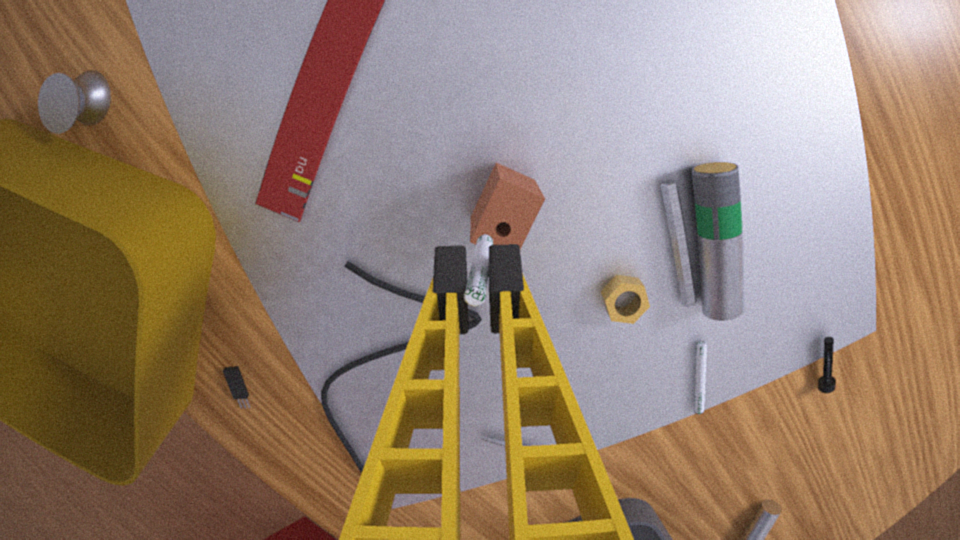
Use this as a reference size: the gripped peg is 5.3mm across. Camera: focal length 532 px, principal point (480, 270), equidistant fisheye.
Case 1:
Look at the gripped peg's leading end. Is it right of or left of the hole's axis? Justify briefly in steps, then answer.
Leading end at (485, 241), hole at (503, 229)
Gap along the axis ≈ 20.5 mm
Pushed straight in, it lands at (483, 224)
Its miss has a component of 18.6 px left
Scale that way ≈ 2.72 px/mm
Offset = 18.6 / 2.72 = 6.8 mm
Answer: left
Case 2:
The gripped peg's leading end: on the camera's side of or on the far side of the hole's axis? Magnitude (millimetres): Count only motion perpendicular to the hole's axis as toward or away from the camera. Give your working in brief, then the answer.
Leading end at (485, 241), hole at (503, 229)
Gap along the axis ≈ 20.5 mm
Pushed straight in, it lands at (483, 224)
Its miss has a component of 7.5 px towards the camera
Scale that way ≈ 2.61 px/mm
Offset = 7.5 / 2.61 = 2.9 mm
Answer: camera's side, 2.9 mm
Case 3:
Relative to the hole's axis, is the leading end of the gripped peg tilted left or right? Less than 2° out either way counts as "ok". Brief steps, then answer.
Leading end at (485, 241)
30 mm back along its center line: (478, 276)
If it were straight, that would be at (487, 275)
The difference has a component of 8.9 px left
At about 3.61 px/mm, that's 8.9 / 3.61 = 2.5 mm
Its tail end leans asin(2.5 / 30) = 5° that way, so its leading end points right
Answer: right
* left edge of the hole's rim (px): (495, 230)
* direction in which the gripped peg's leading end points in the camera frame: [0.07, -0.37, 0.93]
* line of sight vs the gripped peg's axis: 19°
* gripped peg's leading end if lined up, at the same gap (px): (506, 247)
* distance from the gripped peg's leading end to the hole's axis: 7.4 mm
